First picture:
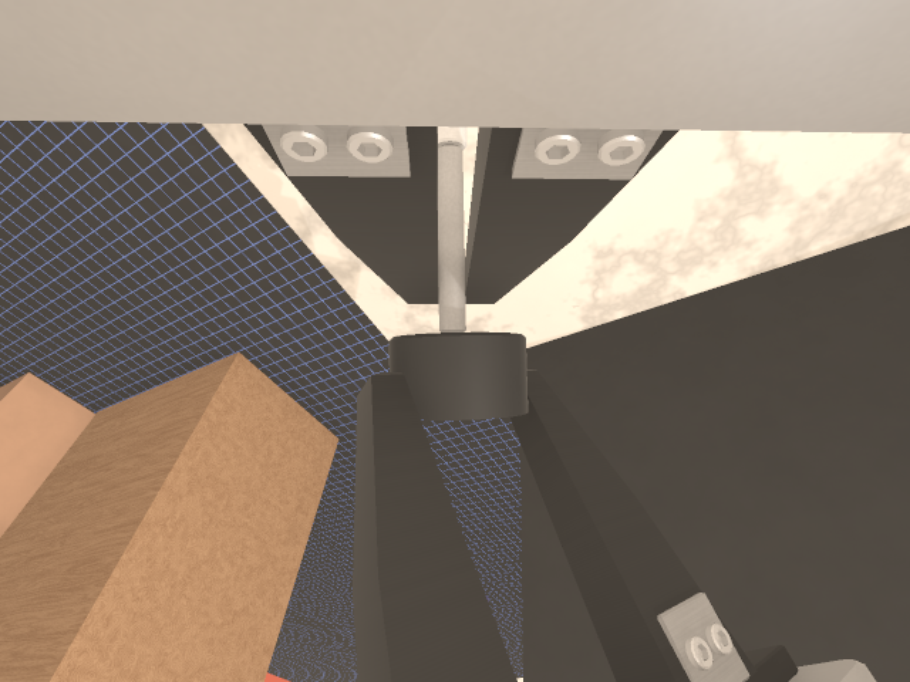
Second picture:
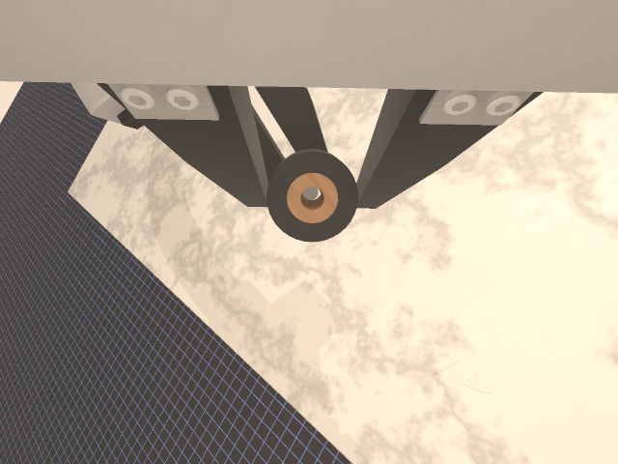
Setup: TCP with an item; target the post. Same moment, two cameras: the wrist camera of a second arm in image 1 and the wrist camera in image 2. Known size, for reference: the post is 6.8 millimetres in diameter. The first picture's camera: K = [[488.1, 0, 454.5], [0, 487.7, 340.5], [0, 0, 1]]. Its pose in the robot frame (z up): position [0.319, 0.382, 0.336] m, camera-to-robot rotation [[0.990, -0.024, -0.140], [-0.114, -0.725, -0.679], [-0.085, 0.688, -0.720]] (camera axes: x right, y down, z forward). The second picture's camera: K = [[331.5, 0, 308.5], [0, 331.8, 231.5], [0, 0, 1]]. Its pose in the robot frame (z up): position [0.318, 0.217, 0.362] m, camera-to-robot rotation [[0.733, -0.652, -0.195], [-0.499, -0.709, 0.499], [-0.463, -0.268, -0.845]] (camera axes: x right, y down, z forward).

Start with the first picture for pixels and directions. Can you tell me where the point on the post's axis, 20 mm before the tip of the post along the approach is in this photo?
(454,413)

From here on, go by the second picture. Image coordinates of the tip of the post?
(310,192)

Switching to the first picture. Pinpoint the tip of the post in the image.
(452,333)

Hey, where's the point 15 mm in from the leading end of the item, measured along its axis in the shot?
(458,396)

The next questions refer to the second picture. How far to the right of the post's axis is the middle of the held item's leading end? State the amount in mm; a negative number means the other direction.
0.4

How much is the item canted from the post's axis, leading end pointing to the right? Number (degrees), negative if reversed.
0

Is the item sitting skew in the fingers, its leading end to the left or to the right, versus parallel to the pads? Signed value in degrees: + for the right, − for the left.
0

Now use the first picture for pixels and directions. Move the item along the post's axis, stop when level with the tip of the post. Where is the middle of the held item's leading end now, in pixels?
(457,333)

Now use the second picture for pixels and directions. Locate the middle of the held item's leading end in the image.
(311,189)

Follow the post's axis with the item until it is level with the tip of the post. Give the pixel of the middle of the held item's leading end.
(311,189)

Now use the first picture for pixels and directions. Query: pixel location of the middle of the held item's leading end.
(457,336)

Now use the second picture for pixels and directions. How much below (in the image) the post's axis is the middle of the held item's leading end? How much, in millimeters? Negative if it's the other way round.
-1.4

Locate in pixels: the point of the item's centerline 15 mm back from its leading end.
(312,196)

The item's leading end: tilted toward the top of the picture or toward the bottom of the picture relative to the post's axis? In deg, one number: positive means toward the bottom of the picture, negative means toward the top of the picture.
0
